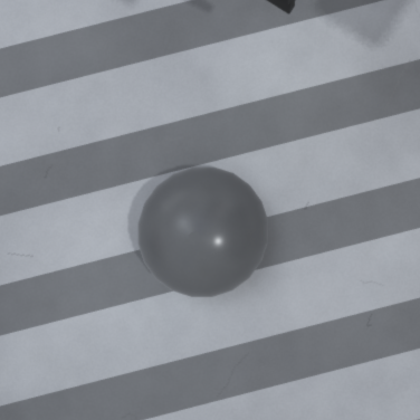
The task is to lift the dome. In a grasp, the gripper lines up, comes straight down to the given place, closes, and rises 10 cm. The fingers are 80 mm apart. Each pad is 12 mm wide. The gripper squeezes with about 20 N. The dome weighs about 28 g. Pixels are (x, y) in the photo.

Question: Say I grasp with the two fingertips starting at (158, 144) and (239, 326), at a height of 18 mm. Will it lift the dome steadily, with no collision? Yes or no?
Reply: No
